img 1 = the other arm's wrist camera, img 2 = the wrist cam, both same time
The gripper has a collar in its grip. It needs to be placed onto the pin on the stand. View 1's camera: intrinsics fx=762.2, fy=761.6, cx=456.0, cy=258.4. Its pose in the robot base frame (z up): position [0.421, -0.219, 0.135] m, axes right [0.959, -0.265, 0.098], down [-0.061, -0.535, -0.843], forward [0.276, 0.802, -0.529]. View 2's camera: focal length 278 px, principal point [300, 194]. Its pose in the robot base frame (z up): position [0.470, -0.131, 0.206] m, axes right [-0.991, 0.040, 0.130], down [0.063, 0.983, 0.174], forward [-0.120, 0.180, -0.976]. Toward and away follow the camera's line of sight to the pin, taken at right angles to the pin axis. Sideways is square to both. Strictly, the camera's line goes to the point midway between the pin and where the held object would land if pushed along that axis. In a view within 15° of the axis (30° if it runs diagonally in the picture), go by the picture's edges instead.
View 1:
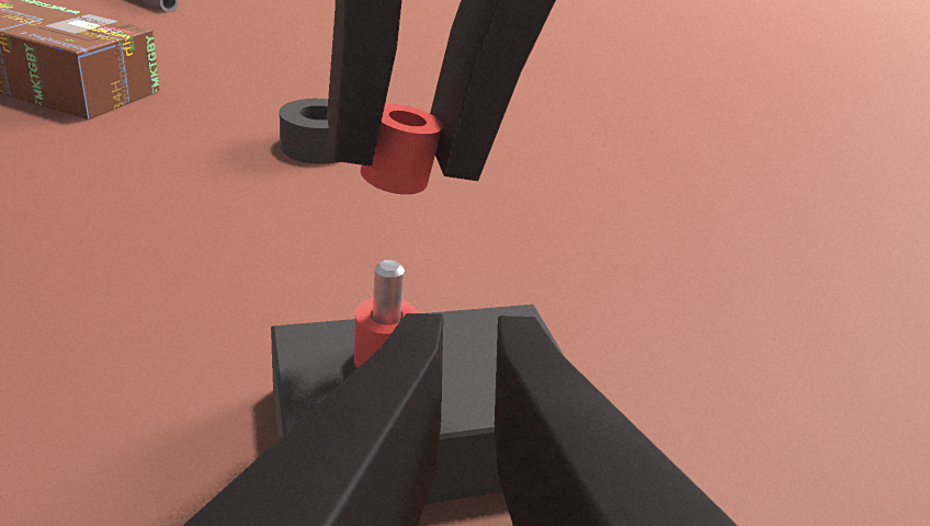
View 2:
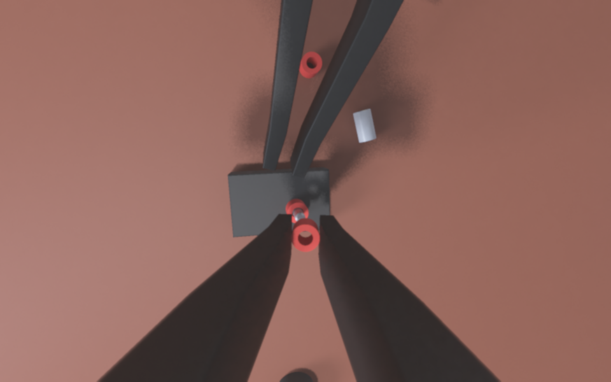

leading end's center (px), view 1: [393, 178]
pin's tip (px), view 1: [389, 265]
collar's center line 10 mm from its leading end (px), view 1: [404, 132]
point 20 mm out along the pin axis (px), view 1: [395, 180]
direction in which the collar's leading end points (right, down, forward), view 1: [-0.25, 0.83, 0.49]
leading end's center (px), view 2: [305, 230]
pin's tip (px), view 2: [300, 218]
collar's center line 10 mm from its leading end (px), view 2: [305, 236]
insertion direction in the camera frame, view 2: [-0.13, -0.17, 0.98]
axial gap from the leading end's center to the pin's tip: 19.8 mm
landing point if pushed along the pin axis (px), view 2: [300, 220]
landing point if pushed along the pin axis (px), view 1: [388, 262]
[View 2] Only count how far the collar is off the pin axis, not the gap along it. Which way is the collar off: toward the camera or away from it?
Away from the camera, 1.1 mm.
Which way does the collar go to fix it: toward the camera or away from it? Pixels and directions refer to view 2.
Toward the camera, 1.1 mm.
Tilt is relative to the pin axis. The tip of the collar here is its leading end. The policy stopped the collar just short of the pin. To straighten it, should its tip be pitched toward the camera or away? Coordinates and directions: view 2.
Its tip should be pitched toward the camera.
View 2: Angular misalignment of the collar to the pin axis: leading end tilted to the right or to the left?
right
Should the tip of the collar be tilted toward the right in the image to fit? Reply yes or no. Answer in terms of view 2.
no
